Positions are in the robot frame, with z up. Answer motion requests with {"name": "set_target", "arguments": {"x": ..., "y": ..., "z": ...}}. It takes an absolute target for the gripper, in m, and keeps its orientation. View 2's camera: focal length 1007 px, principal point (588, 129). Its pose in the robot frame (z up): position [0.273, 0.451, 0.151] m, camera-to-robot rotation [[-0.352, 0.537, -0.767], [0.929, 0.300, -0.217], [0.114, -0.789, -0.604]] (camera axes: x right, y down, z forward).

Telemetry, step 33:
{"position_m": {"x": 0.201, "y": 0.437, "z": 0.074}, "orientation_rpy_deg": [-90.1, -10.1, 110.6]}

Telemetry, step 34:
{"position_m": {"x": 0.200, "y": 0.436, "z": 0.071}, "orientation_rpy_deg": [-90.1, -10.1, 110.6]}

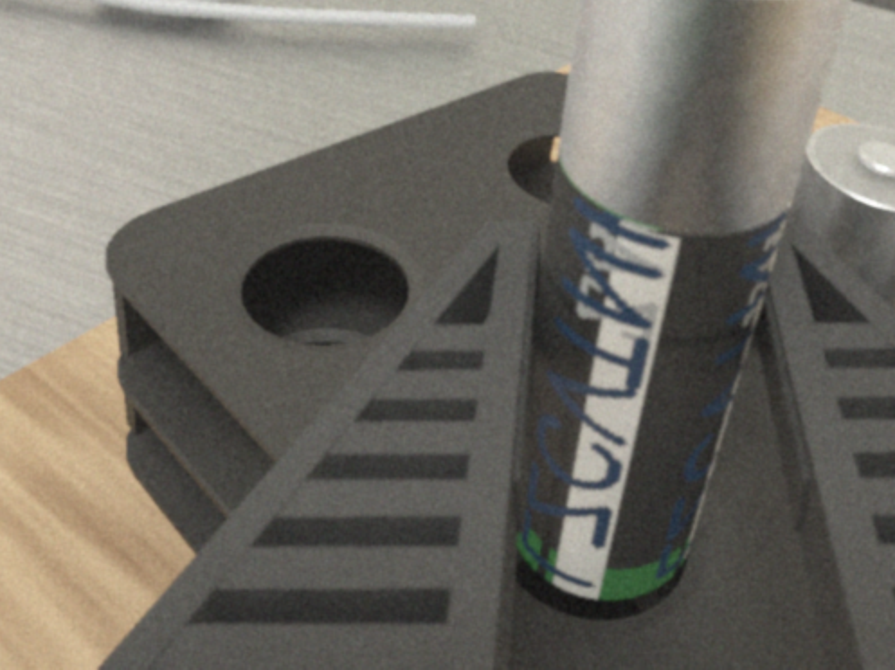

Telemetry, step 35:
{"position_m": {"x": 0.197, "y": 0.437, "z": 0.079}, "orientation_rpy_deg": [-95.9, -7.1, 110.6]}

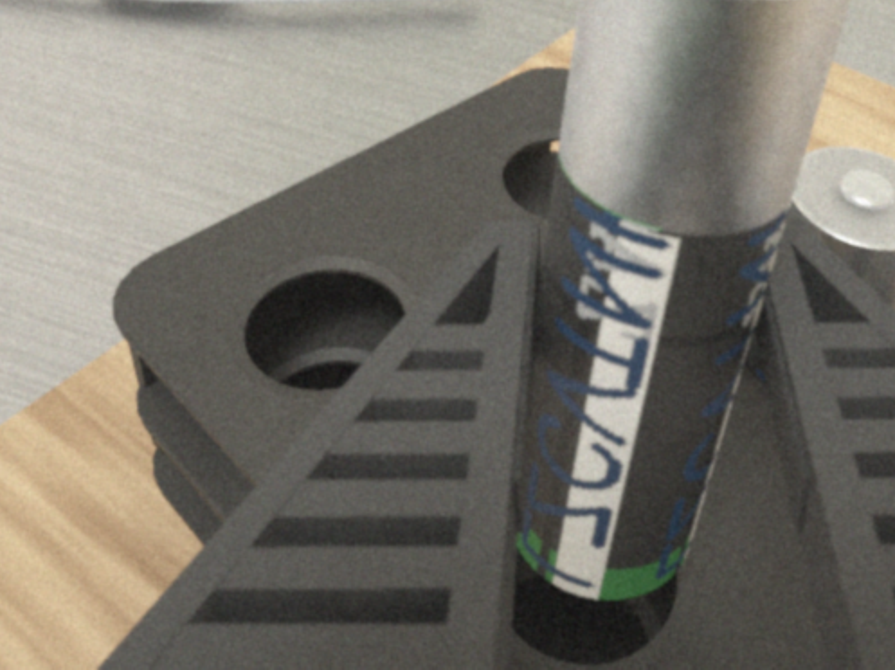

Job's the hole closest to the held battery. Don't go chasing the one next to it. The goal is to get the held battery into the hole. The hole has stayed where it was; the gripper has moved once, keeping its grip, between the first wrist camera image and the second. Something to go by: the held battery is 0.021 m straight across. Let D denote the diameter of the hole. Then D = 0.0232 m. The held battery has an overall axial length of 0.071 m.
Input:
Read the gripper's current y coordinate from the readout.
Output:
0.437 m
